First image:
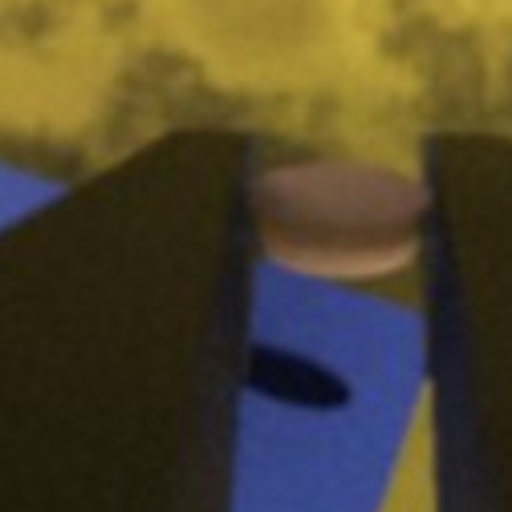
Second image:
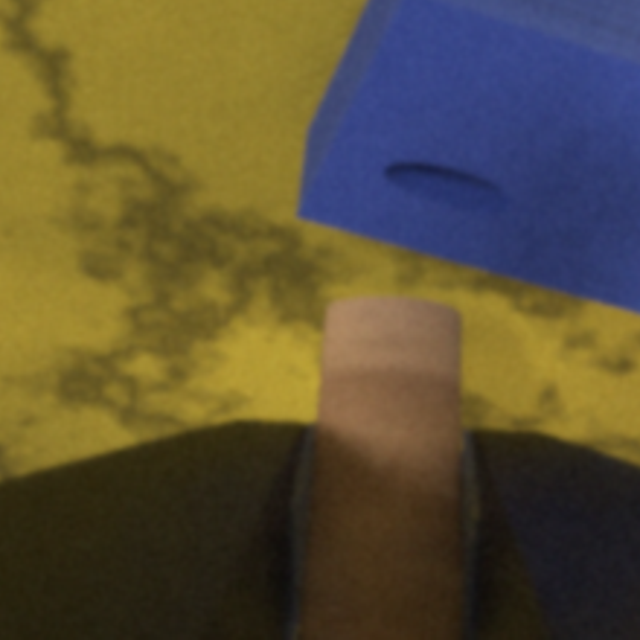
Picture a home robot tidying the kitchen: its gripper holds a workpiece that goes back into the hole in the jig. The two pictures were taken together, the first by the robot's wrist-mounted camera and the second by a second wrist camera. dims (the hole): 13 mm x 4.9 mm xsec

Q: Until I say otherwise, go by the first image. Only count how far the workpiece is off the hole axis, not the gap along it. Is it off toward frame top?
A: Yes
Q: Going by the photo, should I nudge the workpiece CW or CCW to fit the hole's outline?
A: Nudge it 19° CW.
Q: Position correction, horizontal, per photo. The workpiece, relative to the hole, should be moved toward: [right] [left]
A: Left
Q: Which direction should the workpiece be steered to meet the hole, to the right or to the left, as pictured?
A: It should be steered to the left.
